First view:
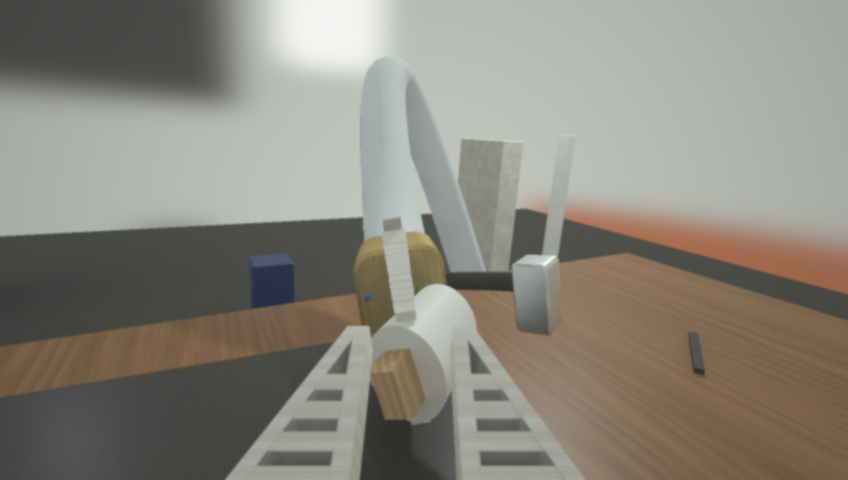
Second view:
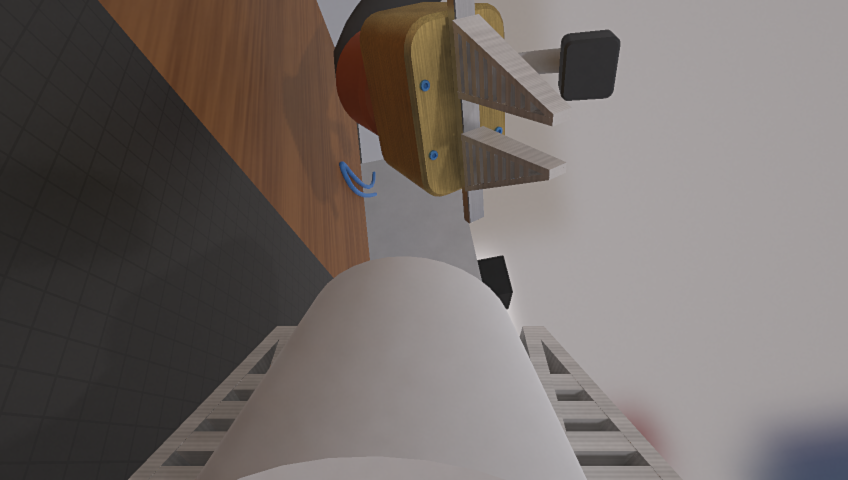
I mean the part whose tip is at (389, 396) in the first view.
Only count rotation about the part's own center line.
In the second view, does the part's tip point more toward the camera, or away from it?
away
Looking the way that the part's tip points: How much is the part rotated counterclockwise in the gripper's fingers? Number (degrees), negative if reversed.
-10
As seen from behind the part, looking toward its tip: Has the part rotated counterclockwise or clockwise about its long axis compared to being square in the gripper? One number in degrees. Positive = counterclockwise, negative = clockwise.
-10
